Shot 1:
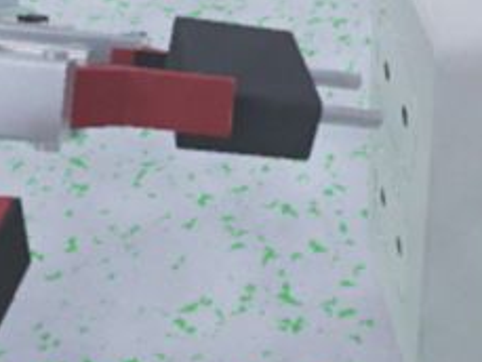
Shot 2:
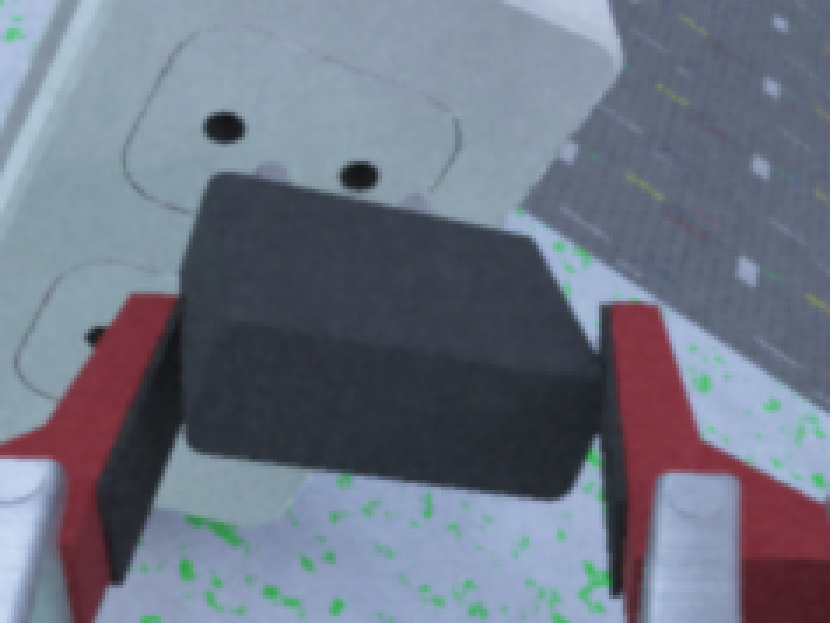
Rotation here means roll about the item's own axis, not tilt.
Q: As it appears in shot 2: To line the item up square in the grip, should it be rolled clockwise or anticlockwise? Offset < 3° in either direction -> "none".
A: anticlockwise
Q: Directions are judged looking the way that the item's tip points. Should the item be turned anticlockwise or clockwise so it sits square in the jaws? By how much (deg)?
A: anticlockwise, 20°
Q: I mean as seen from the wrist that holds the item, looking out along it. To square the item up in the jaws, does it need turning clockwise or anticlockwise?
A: anticlockwise
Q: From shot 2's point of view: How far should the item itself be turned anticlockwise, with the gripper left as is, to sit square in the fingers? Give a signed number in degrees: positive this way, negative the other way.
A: +20
